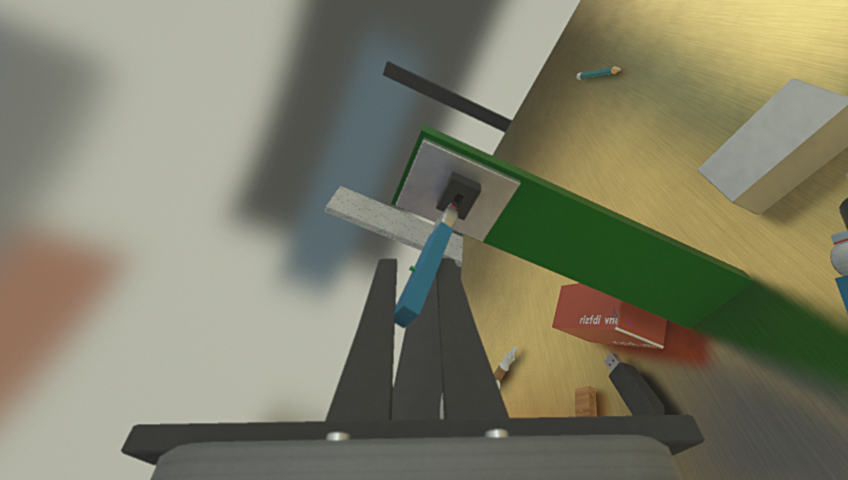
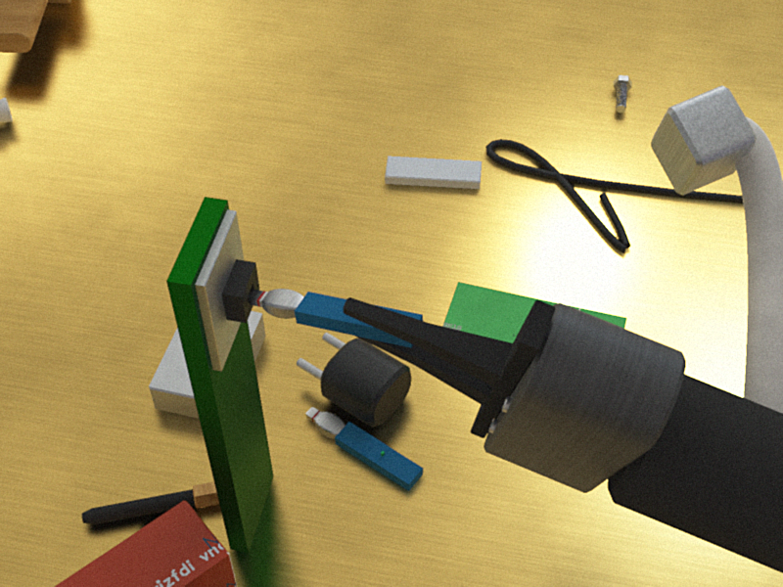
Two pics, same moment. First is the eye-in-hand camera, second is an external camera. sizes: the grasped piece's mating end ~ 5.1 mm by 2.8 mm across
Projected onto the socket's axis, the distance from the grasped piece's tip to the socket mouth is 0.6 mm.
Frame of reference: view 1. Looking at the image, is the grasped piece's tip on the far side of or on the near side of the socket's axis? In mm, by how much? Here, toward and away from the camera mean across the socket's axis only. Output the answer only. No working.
far side, 2.0 mm

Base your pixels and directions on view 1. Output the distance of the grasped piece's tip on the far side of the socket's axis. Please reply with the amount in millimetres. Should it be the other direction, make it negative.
2.0

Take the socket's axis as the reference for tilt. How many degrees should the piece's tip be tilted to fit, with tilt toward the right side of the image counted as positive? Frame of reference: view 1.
-11°

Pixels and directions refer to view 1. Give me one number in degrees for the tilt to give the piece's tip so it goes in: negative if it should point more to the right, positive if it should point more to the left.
+11°

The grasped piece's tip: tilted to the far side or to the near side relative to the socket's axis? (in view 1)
near side

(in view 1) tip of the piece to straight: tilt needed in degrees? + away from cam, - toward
+6°

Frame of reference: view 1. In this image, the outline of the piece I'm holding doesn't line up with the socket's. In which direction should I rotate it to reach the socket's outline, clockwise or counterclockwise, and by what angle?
Counterclockwise, 8°.

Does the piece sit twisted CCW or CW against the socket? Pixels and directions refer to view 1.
It sits twisted 8° CW.

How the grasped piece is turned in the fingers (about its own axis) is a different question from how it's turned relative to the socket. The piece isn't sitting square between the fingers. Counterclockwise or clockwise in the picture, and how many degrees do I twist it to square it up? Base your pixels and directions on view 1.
Counterclockwise, 29°

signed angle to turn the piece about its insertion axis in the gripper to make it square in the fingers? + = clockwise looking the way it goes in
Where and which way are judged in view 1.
-29°
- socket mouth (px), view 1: (458, 200)
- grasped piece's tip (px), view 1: (453, 204)
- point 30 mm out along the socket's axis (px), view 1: (454, 240)
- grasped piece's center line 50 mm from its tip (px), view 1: (415, 289)
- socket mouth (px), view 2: (251, 292)
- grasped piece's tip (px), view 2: (250, 296)
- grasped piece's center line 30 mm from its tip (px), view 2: (329, 313)
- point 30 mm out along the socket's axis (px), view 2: (335, 306)
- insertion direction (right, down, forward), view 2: [-0.98, -0.15, 0.15]
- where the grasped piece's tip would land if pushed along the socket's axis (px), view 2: (248, 296)
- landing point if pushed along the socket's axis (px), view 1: (453, 204)

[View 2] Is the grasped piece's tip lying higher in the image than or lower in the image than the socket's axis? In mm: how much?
lower, 1.3 mm

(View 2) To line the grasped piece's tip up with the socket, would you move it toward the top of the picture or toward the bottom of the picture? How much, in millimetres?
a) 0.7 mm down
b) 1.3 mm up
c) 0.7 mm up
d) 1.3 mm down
b
